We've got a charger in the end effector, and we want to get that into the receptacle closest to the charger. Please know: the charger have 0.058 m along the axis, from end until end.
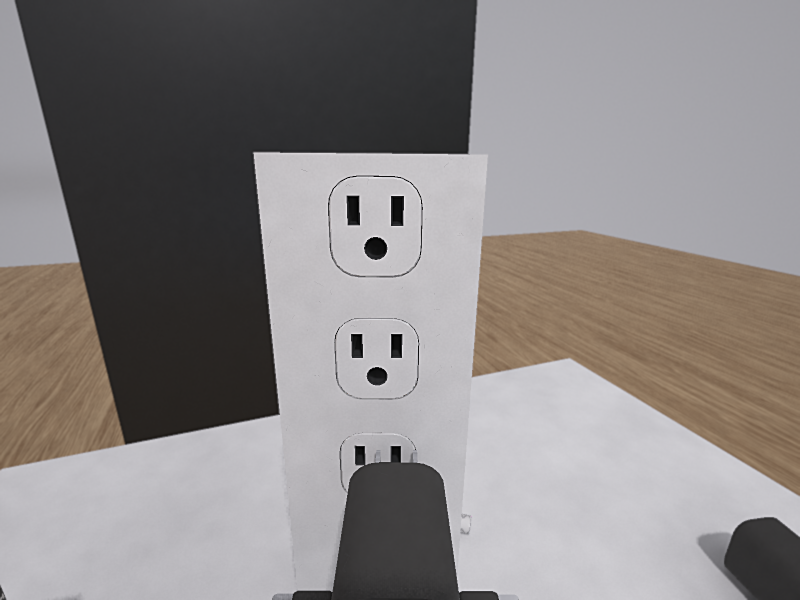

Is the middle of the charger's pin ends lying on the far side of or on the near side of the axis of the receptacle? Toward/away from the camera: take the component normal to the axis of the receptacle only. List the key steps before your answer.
Tip at (396, 468), receptacle at (378, 467)
Gap along the axis ≈ 1.4 mm
Pushed straight in, it lands at (396, 465)
Its miss has a component of 2.2 px to the near side
Scale that way ≈ 2.27 px/mm
Offset = 2.2 / 2.27 = 1.0 mm
Final answer: Near side
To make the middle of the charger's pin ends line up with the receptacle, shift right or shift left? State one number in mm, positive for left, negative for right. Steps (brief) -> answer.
Tip at (396, 468), receptacle at (378, 467)
Gap along the axis ≈ 1.4 mm
Pushed straight in, it lands at (396, 465)
Its miss has a component of 18.4 px right
Scale that way ≈ 2.78 px/mm
Offset = 18.4 / 2.78 = 6.6 mm
Final answer: 6.6
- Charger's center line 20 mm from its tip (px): (396, 514)
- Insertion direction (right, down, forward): [0.00, -0.32, 0.95]
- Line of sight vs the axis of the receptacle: 41°
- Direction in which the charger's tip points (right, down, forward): [0.00, -0.32, 0.95]
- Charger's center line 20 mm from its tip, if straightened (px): (396, 514)
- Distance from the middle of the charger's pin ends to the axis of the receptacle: 6.7 mm
